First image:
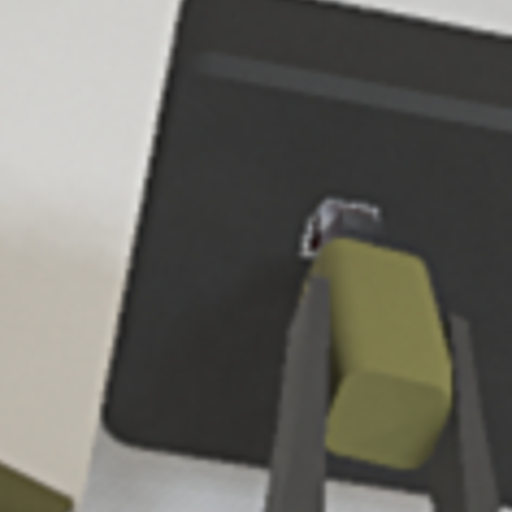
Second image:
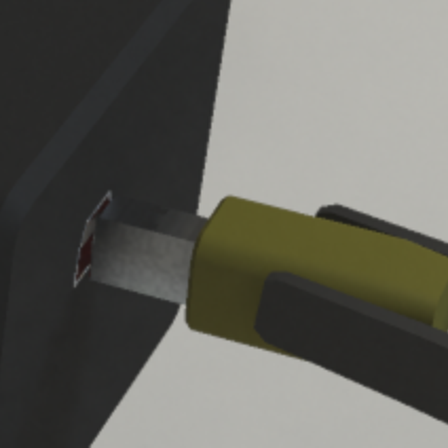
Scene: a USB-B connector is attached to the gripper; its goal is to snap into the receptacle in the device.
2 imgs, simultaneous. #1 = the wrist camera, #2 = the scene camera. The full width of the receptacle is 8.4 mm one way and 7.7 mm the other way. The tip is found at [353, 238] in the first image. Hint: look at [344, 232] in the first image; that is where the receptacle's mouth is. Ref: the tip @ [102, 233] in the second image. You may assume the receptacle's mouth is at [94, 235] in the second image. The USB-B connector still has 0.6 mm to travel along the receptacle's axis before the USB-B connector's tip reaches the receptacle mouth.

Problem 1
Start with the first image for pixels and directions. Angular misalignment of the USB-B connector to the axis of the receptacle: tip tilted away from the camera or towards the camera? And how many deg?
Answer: Away, 3 degrees
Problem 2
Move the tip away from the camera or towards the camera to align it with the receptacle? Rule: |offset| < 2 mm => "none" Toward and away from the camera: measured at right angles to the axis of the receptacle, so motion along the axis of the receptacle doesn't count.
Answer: none
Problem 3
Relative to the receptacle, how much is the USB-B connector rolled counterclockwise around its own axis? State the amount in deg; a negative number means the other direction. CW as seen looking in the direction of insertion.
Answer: -7
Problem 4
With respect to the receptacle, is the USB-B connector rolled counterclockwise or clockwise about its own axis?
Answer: Clockwise
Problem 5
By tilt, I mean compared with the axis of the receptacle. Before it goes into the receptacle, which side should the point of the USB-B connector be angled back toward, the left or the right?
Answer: It should be angled back toward the right.
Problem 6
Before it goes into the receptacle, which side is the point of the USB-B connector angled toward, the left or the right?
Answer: It's angled toward the left.
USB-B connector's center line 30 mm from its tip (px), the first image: [378, 373]
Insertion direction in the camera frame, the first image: [-0.02, -0.42, 0.91]
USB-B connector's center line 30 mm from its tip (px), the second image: [364, 302]
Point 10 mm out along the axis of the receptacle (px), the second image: [176, 266]
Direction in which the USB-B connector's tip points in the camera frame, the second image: [-0.92, -0.20, 0.34]
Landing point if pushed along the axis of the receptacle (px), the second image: [98, 231]
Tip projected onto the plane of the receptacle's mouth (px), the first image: [353, 236]
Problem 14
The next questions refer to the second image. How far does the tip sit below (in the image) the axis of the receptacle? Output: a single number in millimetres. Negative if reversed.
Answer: -1
